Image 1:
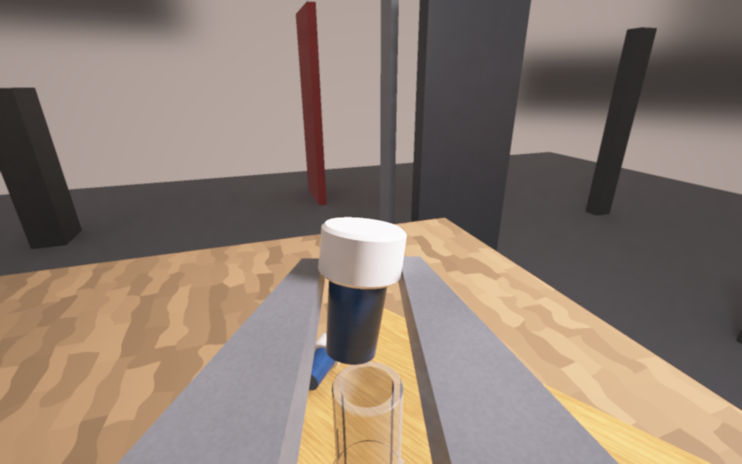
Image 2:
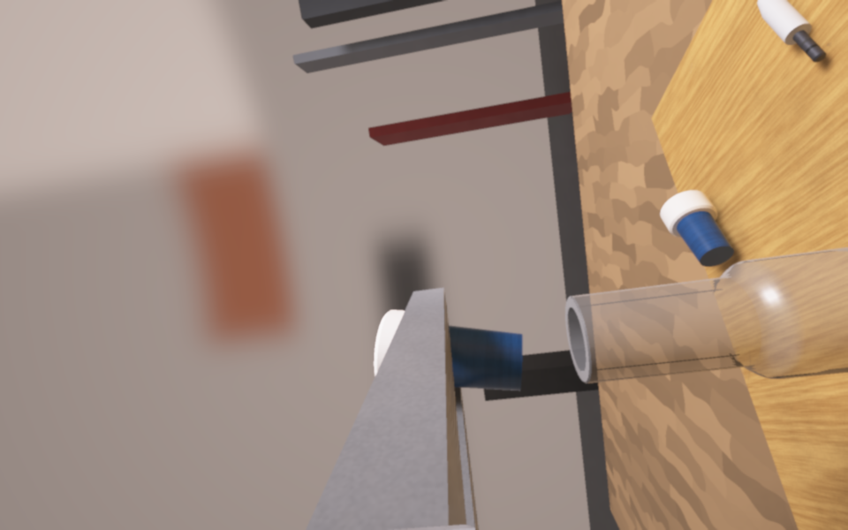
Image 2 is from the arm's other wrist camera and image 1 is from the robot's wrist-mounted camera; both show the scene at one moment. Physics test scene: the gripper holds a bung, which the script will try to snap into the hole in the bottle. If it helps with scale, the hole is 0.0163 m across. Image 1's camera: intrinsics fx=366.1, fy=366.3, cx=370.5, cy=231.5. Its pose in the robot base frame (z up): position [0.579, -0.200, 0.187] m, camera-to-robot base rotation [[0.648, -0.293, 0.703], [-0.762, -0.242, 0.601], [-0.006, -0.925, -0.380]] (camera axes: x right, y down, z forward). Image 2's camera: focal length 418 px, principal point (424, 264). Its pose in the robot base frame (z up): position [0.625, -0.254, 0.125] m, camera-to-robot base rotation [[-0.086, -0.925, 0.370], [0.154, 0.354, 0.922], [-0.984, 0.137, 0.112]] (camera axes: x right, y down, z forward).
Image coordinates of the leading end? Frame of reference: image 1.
(350, 350)
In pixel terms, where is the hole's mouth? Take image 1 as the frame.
(367, 385)
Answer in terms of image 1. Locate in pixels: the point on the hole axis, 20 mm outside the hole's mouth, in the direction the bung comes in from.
(366, 331)
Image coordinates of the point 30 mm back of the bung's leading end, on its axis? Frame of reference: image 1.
(361, 250)
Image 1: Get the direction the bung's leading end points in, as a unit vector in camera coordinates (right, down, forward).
[-0.11, 0.97, 0.23]
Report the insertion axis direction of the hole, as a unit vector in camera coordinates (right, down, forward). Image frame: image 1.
[0.01, 0.92, 0.38]
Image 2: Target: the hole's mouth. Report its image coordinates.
(576, 339)
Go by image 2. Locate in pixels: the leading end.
(521, 361)
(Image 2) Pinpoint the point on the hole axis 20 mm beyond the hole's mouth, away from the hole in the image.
(497, 348)
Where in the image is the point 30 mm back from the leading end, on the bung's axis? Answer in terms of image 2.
(409, 352)
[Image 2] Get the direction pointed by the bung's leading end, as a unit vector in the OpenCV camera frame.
[0.98, 0.04, -0.19]
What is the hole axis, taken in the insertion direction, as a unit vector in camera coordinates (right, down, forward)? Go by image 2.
[0.98, -0.14, -0.11]
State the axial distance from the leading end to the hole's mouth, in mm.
14.3 mm
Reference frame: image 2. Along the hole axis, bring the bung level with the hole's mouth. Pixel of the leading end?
(577, 355)
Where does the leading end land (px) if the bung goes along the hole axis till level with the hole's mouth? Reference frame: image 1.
(352, 388)
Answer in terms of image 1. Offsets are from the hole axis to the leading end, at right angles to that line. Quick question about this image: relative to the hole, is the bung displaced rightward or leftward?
It's displaced leftward.
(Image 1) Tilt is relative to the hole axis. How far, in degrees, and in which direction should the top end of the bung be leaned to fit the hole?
7° to the left
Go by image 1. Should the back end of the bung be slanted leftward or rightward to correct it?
It should be slanted leftward.
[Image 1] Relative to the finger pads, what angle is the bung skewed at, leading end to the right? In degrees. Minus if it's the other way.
-7
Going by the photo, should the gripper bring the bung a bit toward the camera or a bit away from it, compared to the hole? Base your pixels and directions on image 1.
A bit away from the camera, 0.7 mm.
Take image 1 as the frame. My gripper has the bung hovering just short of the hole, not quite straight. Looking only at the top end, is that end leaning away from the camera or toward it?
Away from the camera.
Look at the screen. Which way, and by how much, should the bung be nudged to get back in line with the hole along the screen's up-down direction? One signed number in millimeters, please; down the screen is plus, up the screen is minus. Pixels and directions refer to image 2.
-4.1 mm
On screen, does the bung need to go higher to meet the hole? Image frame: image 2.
Yes
